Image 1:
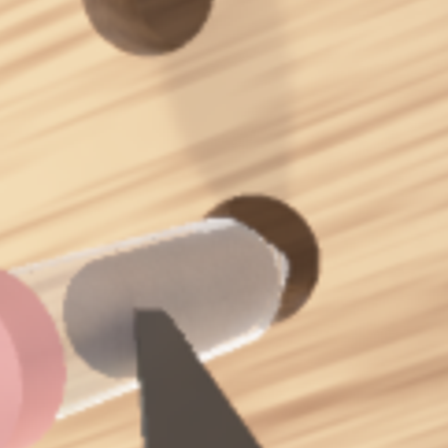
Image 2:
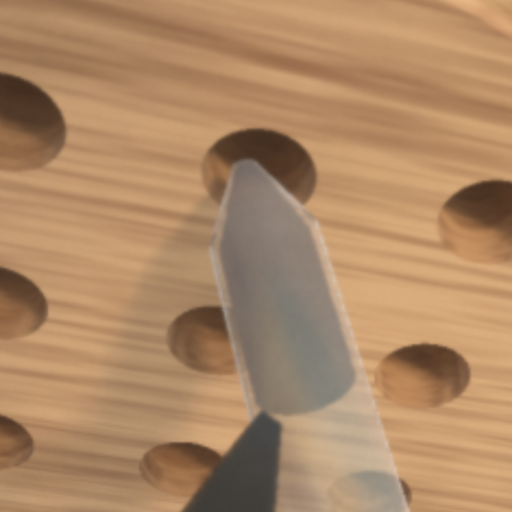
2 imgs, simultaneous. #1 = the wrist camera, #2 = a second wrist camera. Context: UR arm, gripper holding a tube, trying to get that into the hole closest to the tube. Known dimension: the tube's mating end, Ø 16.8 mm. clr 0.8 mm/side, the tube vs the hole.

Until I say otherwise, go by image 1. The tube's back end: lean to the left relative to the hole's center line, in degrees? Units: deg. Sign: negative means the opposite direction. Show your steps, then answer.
Leading end at x=274, y=266
50 mm back along its center line: x=74, y=331
If it were straight, that would be at x=209, y=340
The difference has a component of 140.8 px to the left
At about 8.94 px/mm, that's 140.8 / 8.94 = 15.7 mm
Its back end leans asin(15.7 / 50) = 18° that way, so its leading end points to the right
Answer: 18
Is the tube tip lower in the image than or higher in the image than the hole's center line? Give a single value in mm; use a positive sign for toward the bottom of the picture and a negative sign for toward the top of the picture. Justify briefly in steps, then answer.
Leading end at x=274, y=266, hole at x=253, y=261
Gap along the axis ≈ 0.8 mm
Pushed straight in, it lands at x=275, y=265
Its miss has a component of 3.1 px toward the bottom of the picture
Scale that way ≈ 7.25 px/mm
Offset = 3.1 / 7.25 = 0.4 mm
Answer: 0.4
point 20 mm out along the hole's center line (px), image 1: x=229, y=286
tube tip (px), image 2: x=244, y=168
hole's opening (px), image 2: x=259, y=175
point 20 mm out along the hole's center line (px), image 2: x=251, y=259
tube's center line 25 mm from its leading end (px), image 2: x=279, y=293
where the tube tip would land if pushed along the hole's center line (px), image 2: x=245, y=165
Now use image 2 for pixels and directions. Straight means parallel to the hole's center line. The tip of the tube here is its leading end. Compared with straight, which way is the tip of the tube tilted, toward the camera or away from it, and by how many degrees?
Toward the camera, 9°
